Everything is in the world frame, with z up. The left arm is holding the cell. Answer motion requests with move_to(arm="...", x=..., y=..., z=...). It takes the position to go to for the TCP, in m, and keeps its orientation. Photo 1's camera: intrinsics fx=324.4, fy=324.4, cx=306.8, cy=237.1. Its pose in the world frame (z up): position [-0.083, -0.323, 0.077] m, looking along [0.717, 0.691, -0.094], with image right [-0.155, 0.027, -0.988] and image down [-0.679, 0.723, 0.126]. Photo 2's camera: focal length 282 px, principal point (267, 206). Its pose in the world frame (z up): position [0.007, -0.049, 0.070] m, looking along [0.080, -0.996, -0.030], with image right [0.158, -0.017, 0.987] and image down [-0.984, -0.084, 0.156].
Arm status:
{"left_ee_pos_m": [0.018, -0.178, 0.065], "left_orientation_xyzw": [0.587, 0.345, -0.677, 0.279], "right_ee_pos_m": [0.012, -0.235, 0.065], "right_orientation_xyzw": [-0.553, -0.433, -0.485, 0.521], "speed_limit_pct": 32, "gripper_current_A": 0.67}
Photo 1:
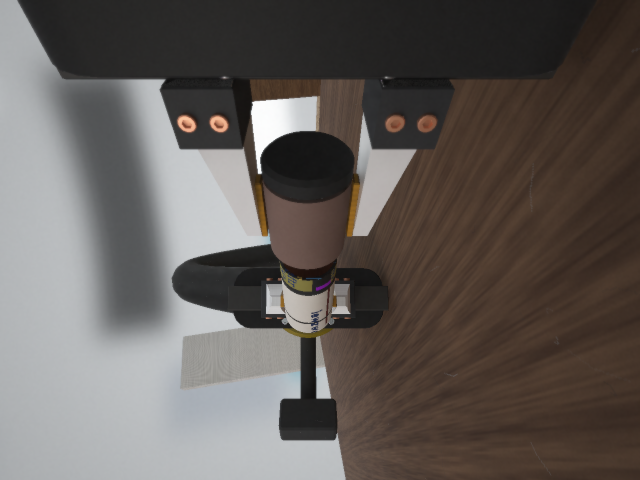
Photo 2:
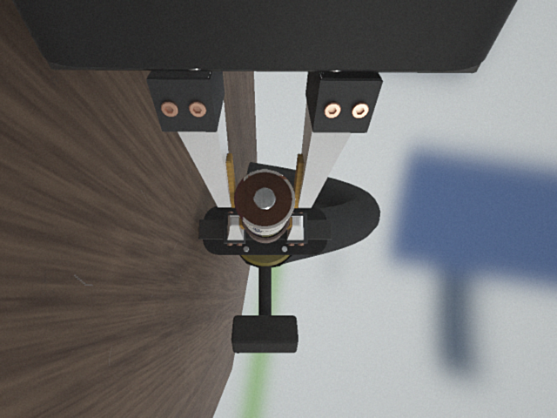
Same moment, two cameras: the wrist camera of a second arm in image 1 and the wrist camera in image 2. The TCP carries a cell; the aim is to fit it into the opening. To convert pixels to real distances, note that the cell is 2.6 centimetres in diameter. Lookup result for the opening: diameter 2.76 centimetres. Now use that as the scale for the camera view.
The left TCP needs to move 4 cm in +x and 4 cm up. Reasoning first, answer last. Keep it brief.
Now at [0.018, -0.178, 0.065]
Move by [0.040, 0.000, 0.040]
x: 0.018 + 0.040 = 0.058
y: -0.178 + 0.000 = -0.178
z: 0.065 + 0.040 = 0.105
Answer: move_to(arm="left", x=0.058, y=-0.178, z=0.105)
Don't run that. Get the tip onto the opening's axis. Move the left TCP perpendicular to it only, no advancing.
move_to(arm="left", x=0.019, y=-0.178, z=0.065)
